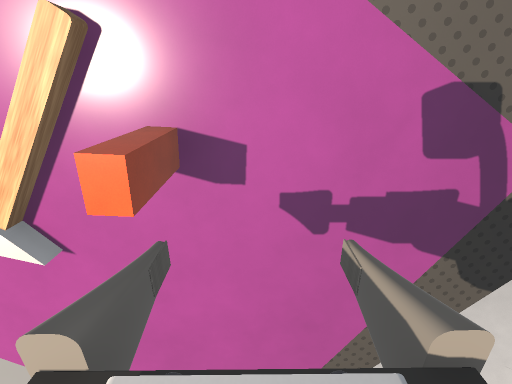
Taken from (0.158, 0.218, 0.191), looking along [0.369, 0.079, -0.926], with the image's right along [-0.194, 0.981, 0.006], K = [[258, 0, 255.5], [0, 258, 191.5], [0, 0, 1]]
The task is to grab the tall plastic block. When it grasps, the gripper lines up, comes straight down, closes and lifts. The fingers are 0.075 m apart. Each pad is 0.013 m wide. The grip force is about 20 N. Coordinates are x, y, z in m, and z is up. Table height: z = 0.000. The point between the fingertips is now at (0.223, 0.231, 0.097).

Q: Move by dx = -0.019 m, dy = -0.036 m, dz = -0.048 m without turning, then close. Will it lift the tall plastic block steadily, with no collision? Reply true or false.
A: false

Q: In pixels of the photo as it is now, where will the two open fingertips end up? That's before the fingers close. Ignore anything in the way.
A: (134, 164) and (265, 163)

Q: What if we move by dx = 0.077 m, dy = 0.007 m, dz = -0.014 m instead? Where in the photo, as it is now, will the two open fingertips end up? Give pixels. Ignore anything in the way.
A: (179, 346) and (304, 345)

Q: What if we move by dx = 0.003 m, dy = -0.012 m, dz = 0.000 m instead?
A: (141, 253) and (314, 252)
